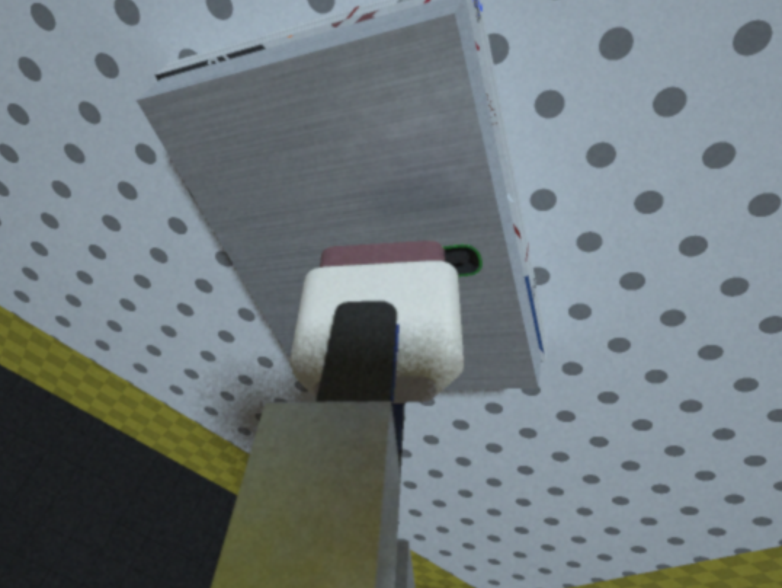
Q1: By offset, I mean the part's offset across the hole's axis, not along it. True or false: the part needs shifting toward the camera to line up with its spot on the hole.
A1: False

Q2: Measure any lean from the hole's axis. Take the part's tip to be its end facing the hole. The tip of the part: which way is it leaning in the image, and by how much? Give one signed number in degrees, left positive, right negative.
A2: 11.9°

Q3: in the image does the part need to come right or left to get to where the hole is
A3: right

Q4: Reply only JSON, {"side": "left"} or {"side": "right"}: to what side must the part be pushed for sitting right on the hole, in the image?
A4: {"side": "right"}

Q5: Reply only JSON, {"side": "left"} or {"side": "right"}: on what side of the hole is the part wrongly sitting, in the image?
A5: {"side": "left"}

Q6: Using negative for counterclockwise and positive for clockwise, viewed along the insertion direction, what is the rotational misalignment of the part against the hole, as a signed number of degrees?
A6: +12.8°
